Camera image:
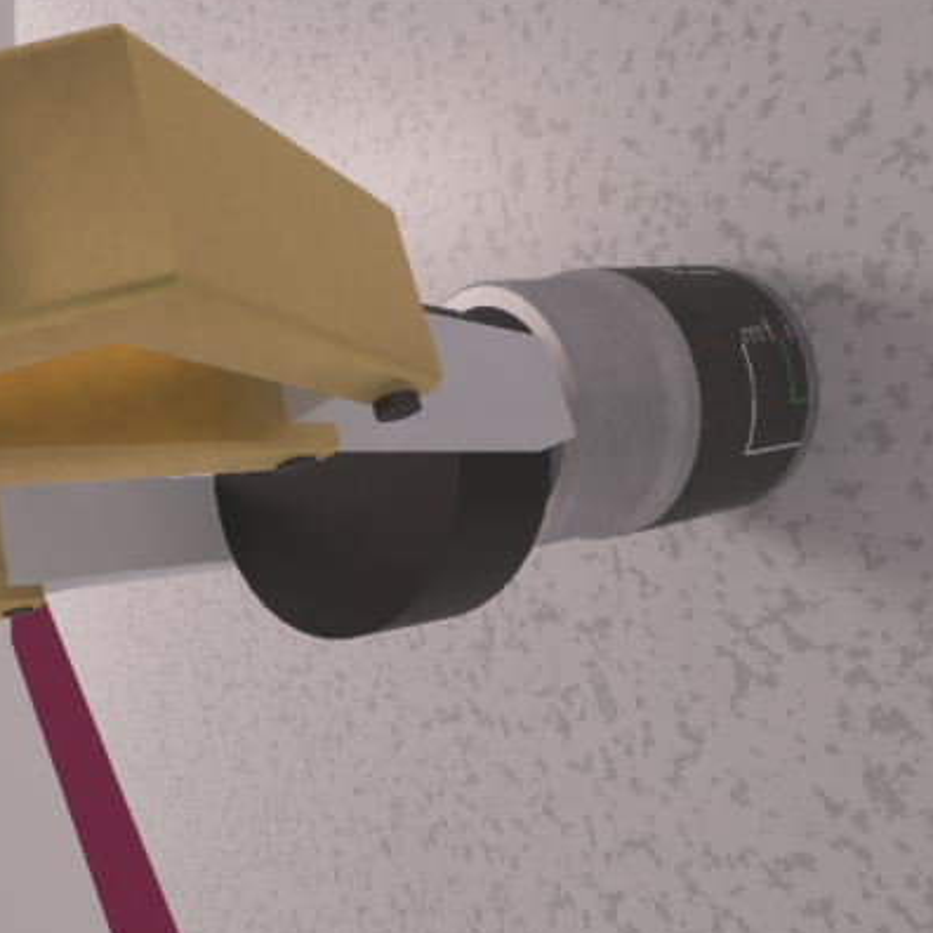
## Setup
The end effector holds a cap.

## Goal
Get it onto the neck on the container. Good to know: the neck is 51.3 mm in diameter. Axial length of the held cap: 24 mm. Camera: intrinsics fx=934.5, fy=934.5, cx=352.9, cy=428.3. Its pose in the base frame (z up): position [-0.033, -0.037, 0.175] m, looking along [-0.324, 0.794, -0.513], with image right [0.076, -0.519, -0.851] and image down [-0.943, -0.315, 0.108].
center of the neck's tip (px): (486, 417)
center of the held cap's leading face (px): (416, 462)
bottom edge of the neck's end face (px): (505, 546)
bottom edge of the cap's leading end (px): (429, 620)
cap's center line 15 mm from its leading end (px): (357, 463)
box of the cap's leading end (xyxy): [309, 306, 551, 619]
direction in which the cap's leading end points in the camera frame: [0.69, 0.02, 0.72]
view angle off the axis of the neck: 51 deg
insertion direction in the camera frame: [0.85, -0.11, 0.51]
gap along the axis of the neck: 18.4 mm
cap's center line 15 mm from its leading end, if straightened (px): (343, 473)
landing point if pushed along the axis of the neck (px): (496, 449)
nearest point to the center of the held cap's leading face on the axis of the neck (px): (406, 428)
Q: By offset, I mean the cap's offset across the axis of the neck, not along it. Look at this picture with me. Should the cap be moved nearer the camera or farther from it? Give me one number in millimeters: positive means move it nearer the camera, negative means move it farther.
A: -1.5 mm
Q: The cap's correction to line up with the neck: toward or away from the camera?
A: Away
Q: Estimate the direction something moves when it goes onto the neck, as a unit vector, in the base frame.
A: [0.00, 0.00, -1.00]
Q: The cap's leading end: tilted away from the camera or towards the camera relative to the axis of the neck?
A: away
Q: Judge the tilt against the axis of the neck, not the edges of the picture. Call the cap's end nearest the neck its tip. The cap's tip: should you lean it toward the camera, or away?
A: toward
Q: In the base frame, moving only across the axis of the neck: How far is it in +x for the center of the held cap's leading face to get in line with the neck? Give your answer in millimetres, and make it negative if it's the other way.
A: 5.1
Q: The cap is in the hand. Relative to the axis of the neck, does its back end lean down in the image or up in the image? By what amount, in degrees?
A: 6 deg up
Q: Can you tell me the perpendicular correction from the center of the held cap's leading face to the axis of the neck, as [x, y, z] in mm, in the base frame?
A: [5.1, 3.9, 0.0]
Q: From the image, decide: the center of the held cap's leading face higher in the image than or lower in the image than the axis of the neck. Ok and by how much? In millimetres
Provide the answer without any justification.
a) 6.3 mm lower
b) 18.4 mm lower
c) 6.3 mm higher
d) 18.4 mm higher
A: a
